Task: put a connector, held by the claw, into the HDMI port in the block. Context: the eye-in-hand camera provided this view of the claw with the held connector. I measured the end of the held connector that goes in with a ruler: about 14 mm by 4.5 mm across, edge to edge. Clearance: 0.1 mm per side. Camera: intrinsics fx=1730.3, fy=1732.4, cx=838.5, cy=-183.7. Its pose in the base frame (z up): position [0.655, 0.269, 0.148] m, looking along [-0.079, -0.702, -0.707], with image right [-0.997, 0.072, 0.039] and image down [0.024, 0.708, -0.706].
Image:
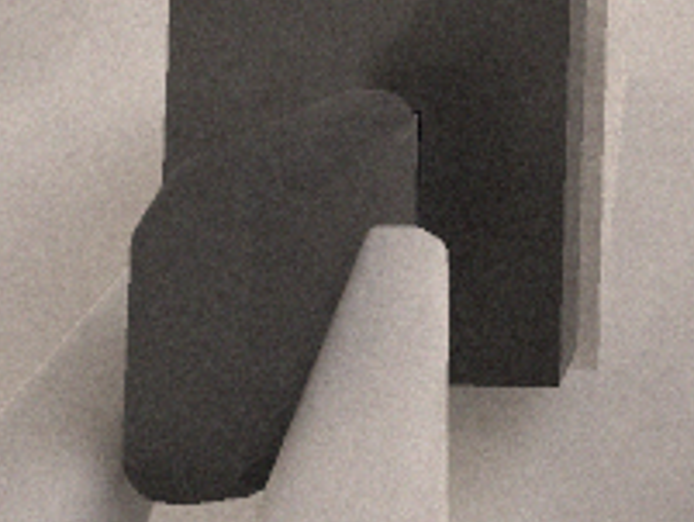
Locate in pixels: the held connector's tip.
(389,197)
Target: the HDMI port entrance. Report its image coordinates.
(390,196)
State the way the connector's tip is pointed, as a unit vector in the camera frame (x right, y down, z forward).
[-0.03, 0.04, 1.00]
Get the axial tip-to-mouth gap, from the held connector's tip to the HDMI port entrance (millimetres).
0
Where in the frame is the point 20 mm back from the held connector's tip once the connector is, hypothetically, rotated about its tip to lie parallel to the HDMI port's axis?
(327,246)
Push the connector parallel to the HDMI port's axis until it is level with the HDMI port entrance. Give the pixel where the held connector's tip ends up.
(390,197)
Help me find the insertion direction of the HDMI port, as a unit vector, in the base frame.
[-0.04, -0.67, -0.74]
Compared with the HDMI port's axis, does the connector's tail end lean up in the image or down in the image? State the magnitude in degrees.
0.0 deg
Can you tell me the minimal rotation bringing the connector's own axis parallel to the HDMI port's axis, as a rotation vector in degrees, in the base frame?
[0, 0, 0]
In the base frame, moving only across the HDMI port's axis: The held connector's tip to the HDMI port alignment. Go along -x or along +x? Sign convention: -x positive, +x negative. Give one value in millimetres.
0
